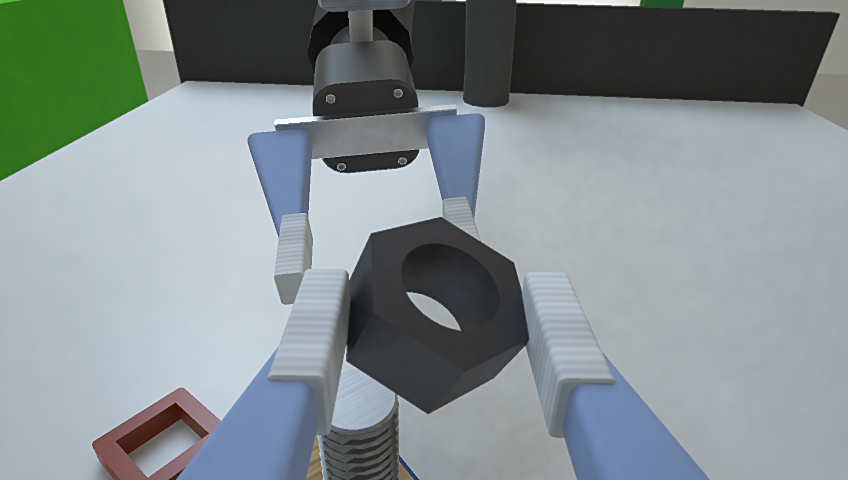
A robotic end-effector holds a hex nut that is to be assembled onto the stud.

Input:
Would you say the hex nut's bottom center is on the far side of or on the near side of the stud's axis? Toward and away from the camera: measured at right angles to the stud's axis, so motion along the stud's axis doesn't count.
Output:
Near side

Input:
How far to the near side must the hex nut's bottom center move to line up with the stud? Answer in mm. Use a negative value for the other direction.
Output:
-1.5

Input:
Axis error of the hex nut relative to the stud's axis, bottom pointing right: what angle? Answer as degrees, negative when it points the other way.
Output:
-19.6

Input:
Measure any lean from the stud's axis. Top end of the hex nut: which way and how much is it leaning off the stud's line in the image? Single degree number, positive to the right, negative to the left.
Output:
19.6°

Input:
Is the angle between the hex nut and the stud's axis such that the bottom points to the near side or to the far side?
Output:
Far side

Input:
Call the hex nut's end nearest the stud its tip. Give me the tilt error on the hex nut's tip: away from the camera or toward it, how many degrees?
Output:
Away from the camera, 15.9°

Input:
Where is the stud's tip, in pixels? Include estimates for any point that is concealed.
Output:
(356, 397)

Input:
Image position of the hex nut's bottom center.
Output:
(419, 331)

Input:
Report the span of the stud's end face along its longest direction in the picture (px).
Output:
78

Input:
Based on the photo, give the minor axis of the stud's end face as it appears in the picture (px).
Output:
59

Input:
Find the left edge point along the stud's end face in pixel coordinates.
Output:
(317, 399)

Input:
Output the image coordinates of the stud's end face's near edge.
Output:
(355, 429)

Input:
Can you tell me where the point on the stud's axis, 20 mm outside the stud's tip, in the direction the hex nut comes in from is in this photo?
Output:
(352, 343)

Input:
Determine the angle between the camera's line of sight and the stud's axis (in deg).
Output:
42.4

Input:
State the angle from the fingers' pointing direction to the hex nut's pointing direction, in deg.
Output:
75.2

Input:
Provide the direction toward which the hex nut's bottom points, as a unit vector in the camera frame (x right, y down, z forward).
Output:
[-0.37, 0.65, 0.66]

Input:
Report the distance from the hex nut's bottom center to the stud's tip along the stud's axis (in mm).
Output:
24.5

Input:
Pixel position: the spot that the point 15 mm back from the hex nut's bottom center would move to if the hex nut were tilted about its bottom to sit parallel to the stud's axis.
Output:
(420, 284)

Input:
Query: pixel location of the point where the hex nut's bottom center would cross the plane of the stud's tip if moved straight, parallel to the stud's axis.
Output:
(418, 398)
